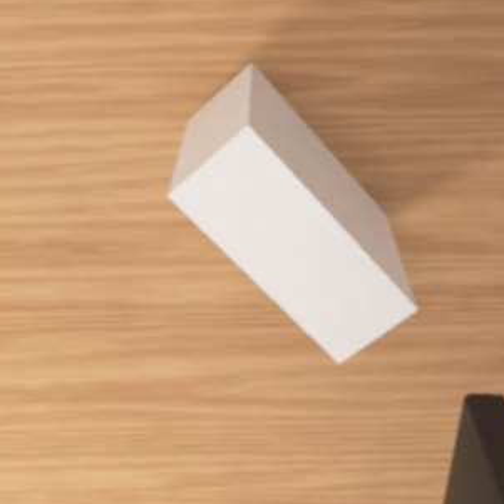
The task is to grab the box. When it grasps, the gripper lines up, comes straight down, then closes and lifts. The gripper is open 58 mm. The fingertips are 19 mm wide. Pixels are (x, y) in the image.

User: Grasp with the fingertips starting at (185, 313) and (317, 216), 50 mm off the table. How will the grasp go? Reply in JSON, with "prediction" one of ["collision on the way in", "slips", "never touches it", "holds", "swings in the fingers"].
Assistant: {"prediction": "collision on the way in"}
